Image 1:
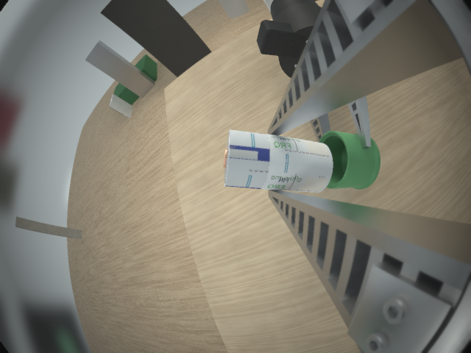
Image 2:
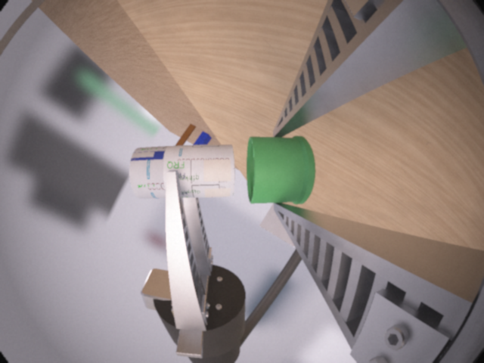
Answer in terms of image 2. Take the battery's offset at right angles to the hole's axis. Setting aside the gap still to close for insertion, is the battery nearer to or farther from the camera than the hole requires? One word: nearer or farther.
farther

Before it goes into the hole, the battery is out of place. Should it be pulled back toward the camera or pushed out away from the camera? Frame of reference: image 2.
Pulled back

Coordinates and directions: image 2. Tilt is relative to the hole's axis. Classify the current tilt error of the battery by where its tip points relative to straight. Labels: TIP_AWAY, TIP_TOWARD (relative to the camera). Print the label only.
TIP_AWAY

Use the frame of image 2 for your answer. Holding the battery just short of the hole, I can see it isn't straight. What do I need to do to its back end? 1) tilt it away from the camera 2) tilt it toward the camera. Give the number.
1
